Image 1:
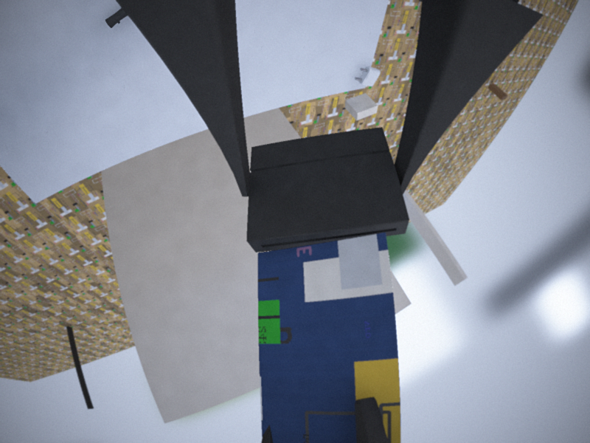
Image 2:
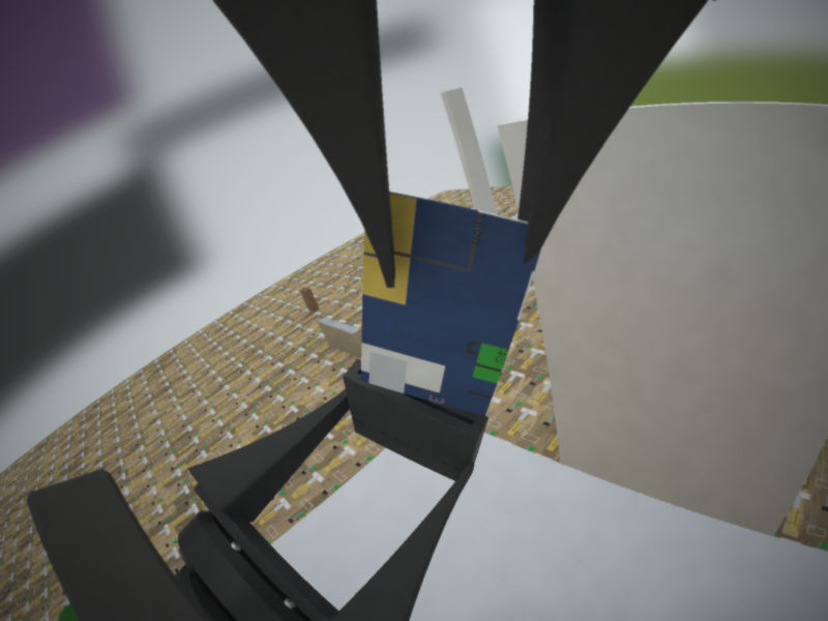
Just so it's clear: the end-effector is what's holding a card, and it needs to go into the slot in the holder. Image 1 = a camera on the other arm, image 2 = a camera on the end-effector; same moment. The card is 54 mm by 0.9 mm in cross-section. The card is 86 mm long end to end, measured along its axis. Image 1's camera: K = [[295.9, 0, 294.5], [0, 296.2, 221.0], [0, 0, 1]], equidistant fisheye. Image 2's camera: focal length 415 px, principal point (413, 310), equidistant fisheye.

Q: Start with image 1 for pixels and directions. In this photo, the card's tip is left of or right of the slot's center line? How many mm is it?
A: 4.4 mm left
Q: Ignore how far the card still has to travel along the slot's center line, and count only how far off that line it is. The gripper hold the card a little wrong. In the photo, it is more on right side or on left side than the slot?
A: Left side
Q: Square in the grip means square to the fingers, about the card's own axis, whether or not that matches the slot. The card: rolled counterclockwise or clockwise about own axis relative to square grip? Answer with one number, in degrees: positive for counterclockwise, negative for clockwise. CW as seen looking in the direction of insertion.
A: -17
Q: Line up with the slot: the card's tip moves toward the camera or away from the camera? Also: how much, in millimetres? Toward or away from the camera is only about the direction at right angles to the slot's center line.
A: 0.2 mm toward
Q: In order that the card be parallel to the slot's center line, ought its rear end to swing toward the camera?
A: Yes
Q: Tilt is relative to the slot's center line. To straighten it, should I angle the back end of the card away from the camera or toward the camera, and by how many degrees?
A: Toward the camera, 7 degrees
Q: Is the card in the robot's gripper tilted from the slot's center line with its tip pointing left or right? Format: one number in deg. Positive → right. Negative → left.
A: 1
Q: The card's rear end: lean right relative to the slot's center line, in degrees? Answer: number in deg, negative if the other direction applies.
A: -1
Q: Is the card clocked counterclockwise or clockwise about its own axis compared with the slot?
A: Counterclockwise
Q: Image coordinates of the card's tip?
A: (318, 243)
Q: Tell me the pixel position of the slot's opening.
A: (328, 238)
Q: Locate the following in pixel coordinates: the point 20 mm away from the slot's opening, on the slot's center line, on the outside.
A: (333, 286)
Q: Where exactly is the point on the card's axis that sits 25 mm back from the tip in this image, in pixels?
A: (321, 306)
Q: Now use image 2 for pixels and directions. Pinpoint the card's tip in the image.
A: (422, 398)
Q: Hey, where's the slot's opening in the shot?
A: (413, 396)
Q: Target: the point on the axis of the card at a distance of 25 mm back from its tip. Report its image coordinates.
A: (429, 356)
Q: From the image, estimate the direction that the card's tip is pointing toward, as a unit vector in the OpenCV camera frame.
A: [-0.09, 0.77, 0.63]
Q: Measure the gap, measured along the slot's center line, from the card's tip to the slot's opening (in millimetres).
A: 1.9
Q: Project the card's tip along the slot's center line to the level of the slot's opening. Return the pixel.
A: (422, 400)
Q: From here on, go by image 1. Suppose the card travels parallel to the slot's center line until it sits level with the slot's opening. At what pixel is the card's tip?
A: (317, 239)
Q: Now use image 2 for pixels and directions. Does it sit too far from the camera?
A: No.
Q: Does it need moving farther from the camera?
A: Yes.
